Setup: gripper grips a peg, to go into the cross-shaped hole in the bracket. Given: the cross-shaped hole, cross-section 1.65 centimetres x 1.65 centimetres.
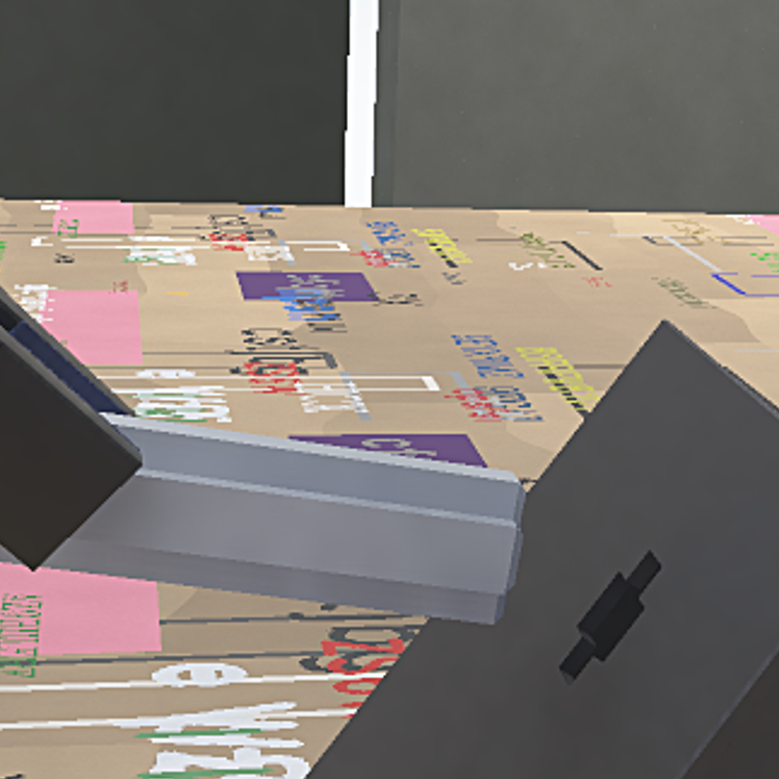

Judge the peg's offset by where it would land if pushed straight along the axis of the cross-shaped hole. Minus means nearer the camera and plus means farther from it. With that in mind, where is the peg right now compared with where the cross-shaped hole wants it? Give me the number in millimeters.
+11.0 mm
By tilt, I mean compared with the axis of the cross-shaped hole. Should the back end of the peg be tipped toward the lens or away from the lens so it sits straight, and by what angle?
Toward the lens, 5°
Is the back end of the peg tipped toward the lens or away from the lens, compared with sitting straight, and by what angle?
Away from the lens, 5°
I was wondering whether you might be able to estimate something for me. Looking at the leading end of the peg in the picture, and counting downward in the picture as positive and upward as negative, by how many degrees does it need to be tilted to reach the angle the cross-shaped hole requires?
+27°
